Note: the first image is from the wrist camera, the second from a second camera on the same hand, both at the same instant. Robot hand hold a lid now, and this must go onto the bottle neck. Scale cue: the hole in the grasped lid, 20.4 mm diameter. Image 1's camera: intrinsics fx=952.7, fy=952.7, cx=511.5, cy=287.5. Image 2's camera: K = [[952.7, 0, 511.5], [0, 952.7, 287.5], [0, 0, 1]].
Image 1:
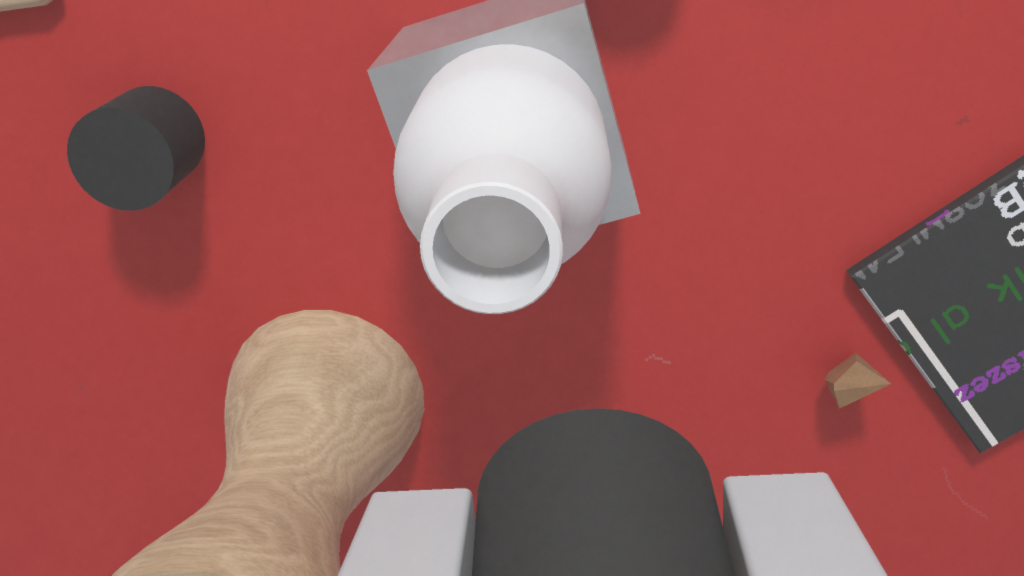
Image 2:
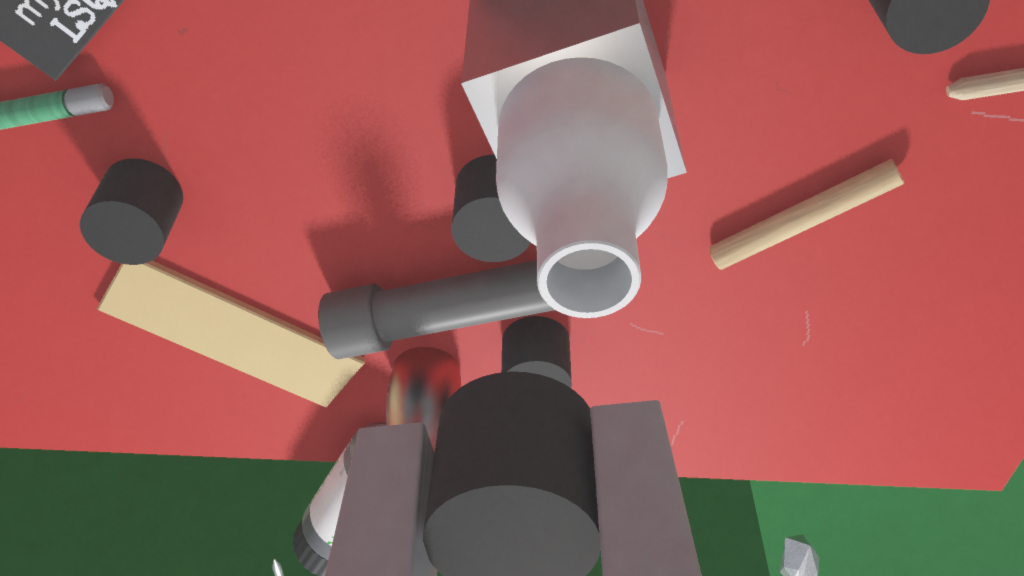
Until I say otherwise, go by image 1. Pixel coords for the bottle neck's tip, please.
(491, 251)

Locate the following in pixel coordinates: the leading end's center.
(594, 501)

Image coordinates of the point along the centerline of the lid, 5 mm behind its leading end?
(597, 537)

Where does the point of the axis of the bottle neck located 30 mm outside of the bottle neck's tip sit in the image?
(475, 357)

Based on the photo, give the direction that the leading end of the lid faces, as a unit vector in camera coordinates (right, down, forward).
[0.02, -0.49, 0.87]

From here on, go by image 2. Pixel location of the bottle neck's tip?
(589, 281)

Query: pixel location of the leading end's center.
(517, 428)

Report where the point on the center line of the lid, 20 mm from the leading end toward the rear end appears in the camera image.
(511, 537)

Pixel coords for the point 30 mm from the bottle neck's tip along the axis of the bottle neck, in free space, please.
(598, 402)

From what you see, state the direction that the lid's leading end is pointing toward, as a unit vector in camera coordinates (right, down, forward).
[0.04, -0.60, 0.80]

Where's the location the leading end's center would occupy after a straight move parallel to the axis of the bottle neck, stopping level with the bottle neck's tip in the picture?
(518, 247)

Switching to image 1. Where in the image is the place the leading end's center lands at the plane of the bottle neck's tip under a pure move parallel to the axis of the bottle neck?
(582, 313)

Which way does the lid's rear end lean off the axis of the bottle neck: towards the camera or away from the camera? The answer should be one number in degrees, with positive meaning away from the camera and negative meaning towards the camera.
5.0

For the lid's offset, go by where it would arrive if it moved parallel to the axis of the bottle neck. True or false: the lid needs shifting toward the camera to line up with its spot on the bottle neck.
True

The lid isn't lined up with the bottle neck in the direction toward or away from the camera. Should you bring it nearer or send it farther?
Nearer

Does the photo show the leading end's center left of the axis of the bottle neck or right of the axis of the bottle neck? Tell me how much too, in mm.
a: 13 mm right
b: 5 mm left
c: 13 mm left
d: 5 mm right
a

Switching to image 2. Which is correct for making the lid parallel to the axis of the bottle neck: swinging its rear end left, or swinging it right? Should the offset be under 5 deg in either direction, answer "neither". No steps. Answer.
neither
